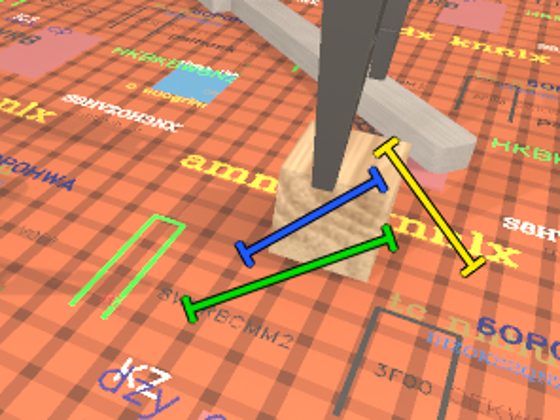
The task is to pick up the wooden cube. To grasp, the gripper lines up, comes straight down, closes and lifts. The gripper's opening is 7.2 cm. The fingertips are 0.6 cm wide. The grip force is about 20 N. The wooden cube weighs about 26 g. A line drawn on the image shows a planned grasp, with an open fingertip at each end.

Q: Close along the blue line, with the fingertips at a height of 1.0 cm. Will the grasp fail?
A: No
